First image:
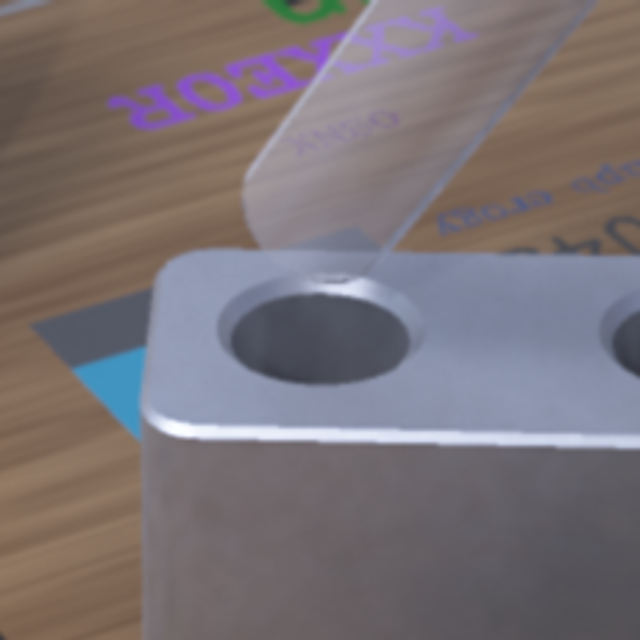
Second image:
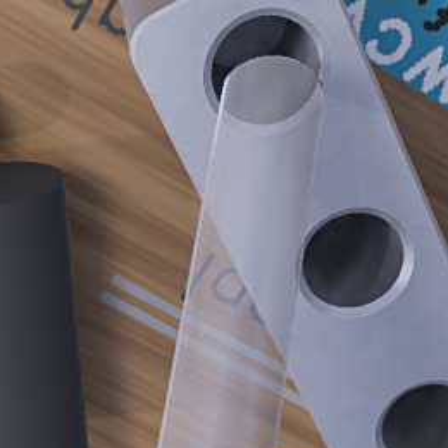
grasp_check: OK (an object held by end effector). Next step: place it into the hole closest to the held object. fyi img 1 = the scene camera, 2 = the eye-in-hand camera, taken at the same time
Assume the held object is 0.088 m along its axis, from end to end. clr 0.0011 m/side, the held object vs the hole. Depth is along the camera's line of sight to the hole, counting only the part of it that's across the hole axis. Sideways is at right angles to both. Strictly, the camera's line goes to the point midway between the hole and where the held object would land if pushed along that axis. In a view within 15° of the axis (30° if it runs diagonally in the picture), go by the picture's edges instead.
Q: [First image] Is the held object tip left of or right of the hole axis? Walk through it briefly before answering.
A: Tip at (313, 217), hole at (320, 328)
Gap along the axis ≈ 12.5 mm
Pushed straight in, it lands at (311, 328)
Its miss has a component of 9.4 px left
Scale that way ≈ 10.26 px/mm
Offset = 9.4 / 10.26 = 0.9 mm
Answer: left
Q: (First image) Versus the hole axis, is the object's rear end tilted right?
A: yes
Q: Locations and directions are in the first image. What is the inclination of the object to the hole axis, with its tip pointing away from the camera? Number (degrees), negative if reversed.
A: +27
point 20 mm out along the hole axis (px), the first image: (325, 148)
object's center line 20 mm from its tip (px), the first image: (398, 108)
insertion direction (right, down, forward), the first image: [0.05, 0.78, 0.62]
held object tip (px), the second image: (274, 89)
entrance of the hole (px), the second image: (266, 73)
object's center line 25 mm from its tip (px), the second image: (253, 219)
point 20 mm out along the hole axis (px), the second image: (284, 107)
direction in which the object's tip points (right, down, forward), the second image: [0.19, -0.88, 0.43]
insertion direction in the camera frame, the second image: [0.01, -0.51, 0.86]
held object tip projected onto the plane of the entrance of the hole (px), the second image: (263, 68)
